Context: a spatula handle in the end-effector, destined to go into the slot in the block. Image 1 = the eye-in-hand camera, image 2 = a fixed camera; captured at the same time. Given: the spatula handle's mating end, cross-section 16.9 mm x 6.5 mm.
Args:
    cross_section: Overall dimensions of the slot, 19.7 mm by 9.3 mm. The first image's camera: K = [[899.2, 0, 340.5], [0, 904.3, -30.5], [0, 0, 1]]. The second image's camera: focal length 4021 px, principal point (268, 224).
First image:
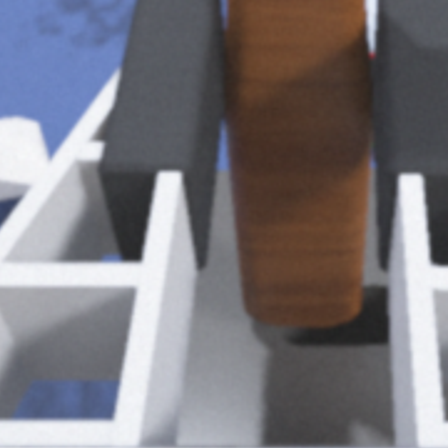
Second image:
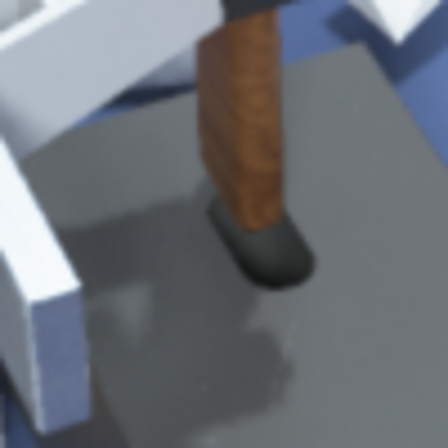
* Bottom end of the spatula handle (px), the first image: (302, 314)
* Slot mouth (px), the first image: (341, 314)
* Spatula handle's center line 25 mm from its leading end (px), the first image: (300, 216)
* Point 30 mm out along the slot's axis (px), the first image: (336, 194)
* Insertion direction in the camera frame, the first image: [0.02, 0.75, 0.66]
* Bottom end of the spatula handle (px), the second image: (242, 204)
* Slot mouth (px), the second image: (261, 237)
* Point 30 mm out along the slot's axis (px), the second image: (253, 50)
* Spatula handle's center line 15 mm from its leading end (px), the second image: (239, 116)
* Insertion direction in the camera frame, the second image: [0.03, 0.73, 0.68]
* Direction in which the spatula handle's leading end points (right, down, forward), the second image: [0.02, 0.70, 0.71]
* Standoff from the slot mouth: 0.6 mm
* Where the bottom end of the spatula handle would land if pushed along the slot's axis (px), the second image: (242, 208)
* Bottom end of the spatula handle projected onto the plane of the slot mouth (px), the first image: (302, 316)
